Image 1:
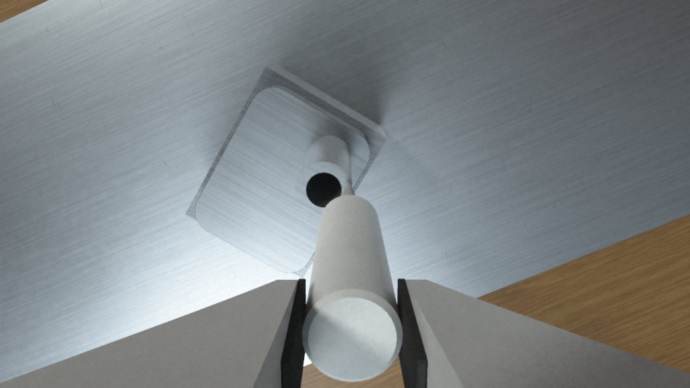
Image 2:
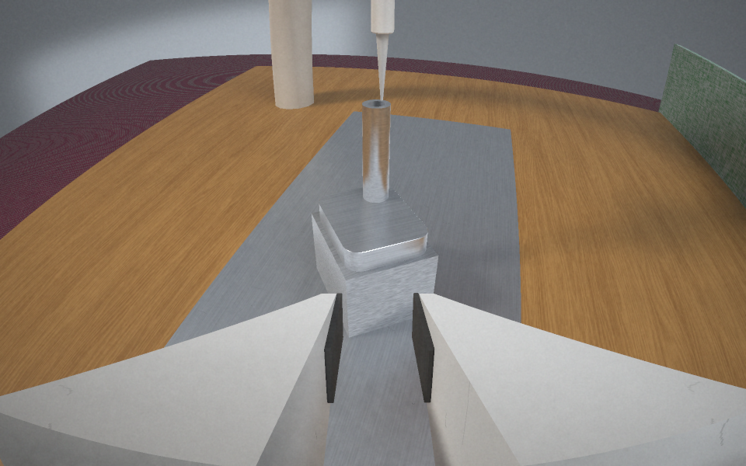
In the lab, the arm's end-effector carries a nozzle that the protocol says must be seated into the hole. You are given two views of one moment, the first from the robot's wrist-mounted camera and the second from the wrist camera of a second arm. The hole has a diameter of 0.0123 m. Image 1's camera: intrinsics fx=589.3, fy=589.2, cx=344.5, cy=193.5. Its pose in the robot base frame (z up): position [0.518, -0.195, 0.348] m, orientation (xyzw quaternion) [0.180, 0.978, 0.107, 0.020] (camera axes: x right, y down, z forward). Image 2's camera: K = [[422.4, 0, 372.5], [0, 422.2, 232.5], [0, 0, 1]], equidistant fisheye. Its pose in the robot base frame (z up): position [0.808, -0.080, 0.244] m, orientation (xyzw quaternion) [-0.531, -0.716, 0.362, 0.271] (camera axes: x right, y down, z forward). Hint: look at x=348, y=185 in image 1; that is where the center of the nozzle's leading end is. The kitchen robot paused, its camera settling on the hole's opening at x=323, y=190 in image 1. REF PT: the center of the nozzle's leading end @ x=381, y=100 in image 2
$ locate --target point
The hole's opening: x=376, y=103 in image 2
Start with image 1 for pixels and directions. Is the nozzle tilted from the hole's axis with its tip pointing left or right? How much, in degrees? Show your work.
Tip at x=348, y=185
50 mm back along its center line: x=349, y=223
If it were straight, that would be at x=349, y=223
The difference has a component of 0.1 px left
At about 3.84 px/mm, that's 0.1 / 3.84 = 0.0 mm
Its tail end leans asin(0.0 / 50) = 0° that way
Answer: 0 degrees

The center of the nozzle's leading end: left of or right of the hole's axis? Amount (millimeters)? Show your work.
Tip at x=348, y=185, hole at x=323, y=190
Gap along the axis ≈ 0.2 mm
Pushed straight in, it lands at x=348, y=185
Its miss has a component of 24.6 px right
Scale that way ≈ 2.91 px/mm
Offset = 24.6 / 2.91 = 8.5 mm
Answer: right, 8.5 mm

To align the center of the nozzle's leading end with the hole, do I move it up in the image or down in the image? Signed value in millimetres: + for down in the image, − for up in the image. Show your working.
Tip at x=348, y=185, hole at x=323, y=190
Gap along the axis ≈ 0.2 mm
Pushed straight in, it lands at x=348, y=185
Its miss has a component of 4.9 px up in the image
Scale that way ≈ 2.85 px/mm
Offset = 4.9 / 2.85 = 1.7 mm
Answer: 1.7
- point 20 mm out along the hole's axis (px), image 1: x=321, y=203
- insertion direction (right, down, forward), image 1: [0.00, -0.22, 0.98]
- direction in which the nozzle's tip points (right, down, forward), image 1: [0.00, -0.22, 0.98]
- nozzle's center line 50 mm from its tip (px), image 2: x=382, y=30
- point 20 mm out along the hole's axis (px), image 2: x=376, y=76
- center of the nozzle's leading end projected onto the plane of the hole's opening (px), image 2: x=381, y=100
